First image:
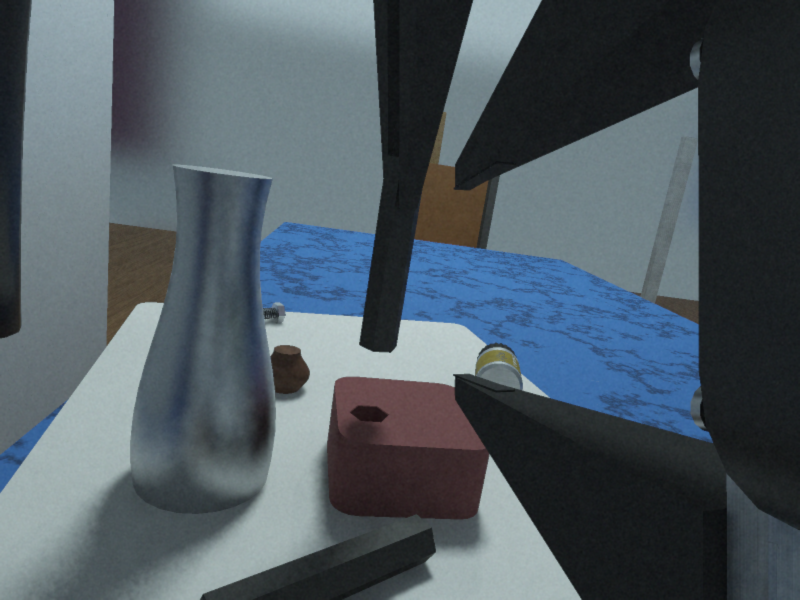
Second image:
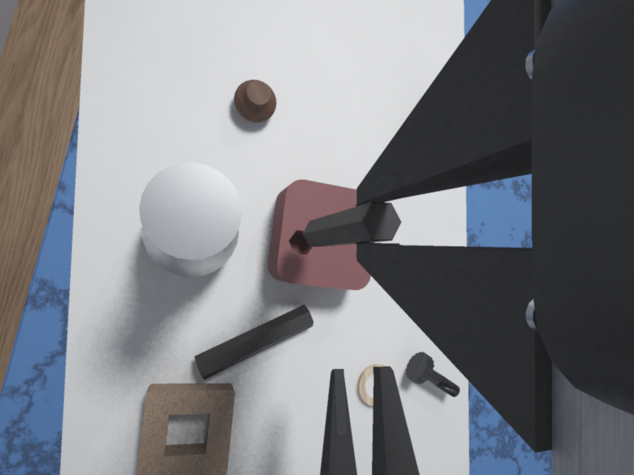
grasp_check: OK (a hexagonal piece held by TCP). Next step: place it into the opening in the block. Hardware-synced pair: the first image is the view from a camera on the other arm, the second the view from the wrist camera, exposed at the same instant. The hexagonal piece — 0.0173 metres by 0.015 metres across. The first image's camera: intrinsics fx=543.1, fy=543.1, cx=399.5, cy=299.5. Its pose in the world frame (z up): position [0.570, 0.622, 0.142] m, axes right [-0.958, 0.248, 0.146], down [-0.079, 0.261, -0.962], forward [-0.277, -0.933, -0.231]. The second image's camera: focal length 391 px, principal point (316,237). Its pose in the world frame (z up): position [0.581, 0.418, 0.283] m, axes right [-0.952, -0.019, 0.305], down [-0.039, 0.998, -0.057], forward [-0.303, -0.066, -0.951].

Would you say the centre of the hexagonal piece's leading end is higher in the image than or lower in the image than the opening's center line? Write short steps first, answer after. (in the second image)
Tip at (316,233), opening at (301,242)
Gap along the axis ≈ 30.3 mm
Pushed straight in, it lands at (302,236)
Its miss has a component of 5.6 px up in the image
Scale that way ≈ 1.52 px/mm
Offset = 5.6 / 1.52 = 3.7 mm
Answer: Higher
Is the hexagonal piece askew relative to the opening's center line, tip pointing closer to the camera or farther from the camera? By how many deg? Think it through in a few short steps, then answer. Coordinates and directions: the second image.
If it were straight, the hexagonal piece would be seen about 18° from end-on
It's seen about 19° from end-on
Its back end leans 19 - 18 = 1° farther from the camera, so its tip points closer to the camera
Answer: Closer, 1 deg
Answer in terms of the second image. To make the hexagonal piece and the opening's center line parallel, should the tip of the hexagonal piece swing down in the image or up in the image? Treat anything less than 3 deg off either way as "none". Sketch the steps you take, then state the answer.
Tip at (316,233)
50 mm back along its center line: (350,227)
If it were straight, that would be at (349,226)
The difference has a component of 0.9 px down in the image
At about 2.15 px/mm, that's 0.9 / 2.15 = 0.4 mm
Its back end leans asin(0.4 / 50) = 0° that way
Answer: none
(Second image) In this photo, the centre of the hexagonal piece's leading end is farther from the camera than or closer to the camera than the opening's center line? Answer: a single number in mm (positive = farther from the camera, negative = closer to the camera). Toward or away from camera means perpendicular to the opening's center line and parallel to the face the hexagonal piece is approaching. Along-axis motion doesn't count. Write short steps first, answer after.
The second image: tip at (316,233), opening at (301,242)
The first image: tip at (377,346), opening at (369,413)
Let g be the gap along the axis, d the offset away from the second image's camera, and s the offset downward in the second image
s ≈ -3.7 mm
In the second image it looks 9.4 mm out along the axis: 0.27 g + 0.96 d + 0.03 s = 9.4
In the first image it looks 29.1 mm out along the axis: 0.9 g + 0.2 d - 0.38 s = 29.1
Solving: g = 30.5 mm, d = 1.3 mm
Answer: 1.3
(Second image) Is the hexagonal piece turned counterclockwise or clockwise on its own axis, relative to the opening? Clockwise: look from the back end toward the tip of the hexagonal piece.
Counterclockwise
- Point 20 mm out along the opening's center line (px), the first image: (375,371)
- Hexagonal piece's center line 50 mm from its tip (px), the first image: (395,234)
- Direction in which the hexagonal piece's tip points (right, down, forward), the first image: [-0.16, 0.96, 0.23]
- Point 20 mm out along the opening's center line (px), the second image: (310,241)
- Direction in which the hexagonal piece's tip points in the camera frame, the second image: [-0.31, 0.05, 0.95]
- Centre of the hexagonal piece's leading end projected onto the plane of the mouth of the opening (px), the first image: (368,409)
